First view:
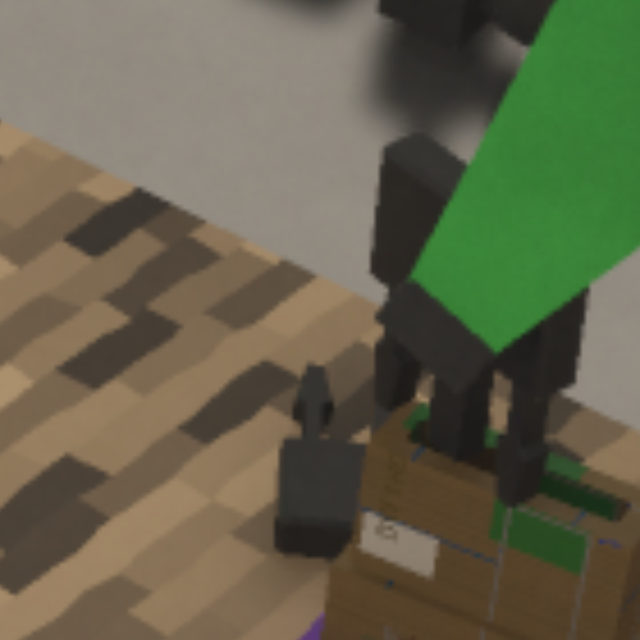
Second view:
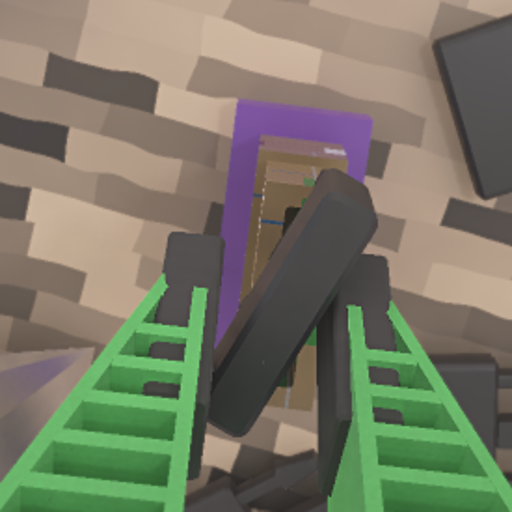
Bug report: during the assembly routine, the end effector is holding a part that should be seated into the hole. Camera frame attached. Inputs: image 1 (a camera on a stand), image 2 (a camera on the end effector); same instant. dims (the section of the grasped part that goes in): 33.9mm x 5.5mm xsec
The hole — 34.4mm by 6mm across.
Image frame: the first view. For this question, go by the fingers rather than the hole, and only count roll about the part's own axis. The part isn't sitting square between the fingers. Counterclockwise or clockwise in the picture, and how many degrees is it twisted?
Clockwise, 23°
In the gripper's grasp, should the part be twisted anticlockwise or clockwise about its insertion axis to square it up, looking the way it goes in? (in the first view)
Anticlockwise
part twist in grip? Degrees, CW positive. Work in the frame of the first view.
+23°
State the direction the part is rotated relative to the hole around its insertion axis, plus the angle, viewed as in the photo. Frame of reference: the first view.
clockwise, 23°
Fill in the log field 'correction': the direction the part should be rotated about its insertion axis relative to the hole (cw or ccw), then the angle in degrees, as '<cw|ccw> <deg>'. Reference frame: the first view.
ccw 23
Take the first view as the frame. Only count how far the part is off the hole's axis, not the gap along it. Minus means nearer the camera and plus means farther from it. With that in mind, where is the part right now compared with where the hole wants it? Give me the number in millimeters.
+2.6 mm
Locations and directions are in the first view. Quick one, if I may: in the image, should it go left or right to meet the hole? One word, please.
right
